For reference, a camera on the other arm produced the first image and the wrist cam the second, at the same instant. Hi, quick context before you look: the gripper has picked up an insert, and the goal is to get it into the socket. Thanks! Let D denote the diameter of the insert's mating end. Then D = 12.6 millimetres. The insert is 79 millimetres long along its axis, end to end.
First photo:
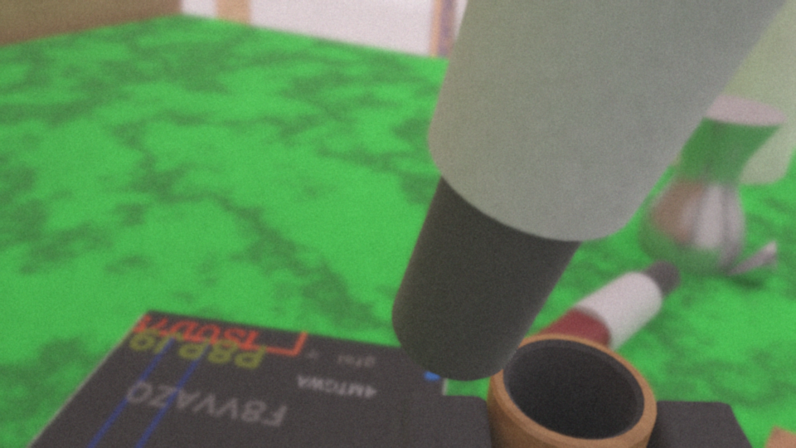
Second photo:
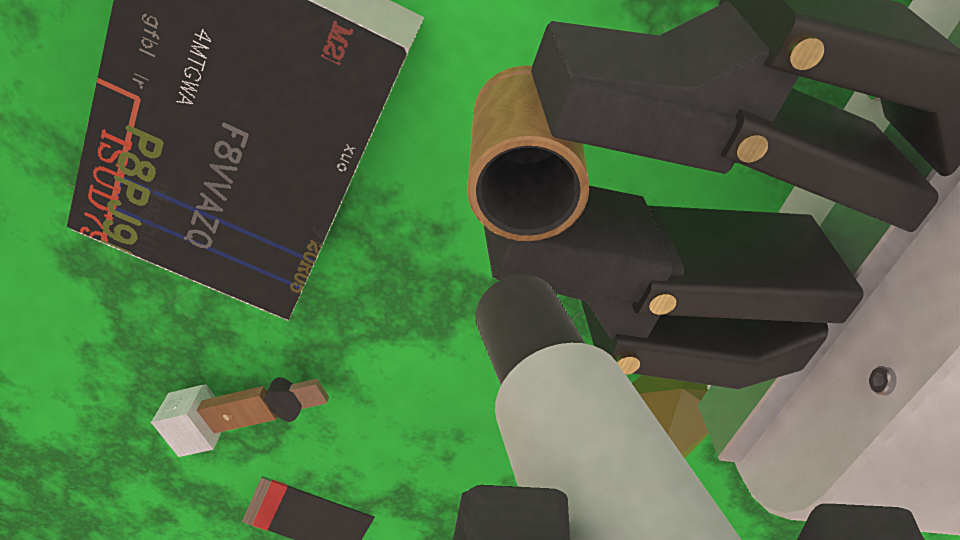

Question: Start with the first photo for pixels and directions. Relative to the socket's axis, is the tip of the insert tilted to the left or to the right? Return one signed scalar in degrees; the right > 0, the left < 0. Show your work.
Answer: Tip at [452, 328]
30 mm back along its center line: [579, 65]
If it were straight, that would be at [492, 20]
The difference has a component of 97.2 px to the right
At about 14.01 px/mm, that's 97.2 / 14.01 = 6.9 mm
Its rear end leans asin(6.9 / 30) = 13° that way, so its tip points to the left
Answer: -13
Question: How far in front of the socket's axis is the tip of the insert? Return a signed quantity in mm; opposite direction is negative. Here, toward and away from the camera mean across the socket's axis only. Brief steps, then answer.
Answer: The first photo: tip at [452, 328], socket at [572, 385]
The second photo: tip at [515, 310], socket at [528, 192]
Let g be the gap along the axis, d the offset away from the first photo's camera, and s the offset to the right in the first photo
s ≈ -13.1 mm
In the first photo it looks 1.7 mm out along the axis: 0.75 g + 0.66 d + 0.07 s = 1.7
In the second photo it looks 17.2 mm out along the axis: 0.51 g - 0.51 d - 0.69 s = 17.2
Solving: g = 9.3 mm, d = -6.7 mm
Answer: 6.7
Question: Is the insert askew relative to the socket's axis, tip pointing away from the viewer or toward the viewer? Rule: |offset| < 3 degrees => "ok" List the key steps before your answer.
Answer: If it were straight, the insert would be seen about 51° from end-on
It's seen about 42° from end-on
Its rear end leans 51 - 42 = 9° toward the viewer, so its tip points away from the viewer
Answer: Away
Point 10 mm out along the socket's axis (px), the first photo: [591, 313]
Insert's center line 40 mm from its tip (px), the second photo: [613, 506]
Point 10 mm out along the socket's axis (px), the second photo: [529, 229]
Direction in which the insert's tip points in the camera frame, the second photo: [-0.22, -0.48, 0.85]
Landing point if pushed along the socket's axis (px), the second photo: [515, 272]
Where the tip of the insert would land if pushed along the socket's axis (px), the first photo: [443, 398]
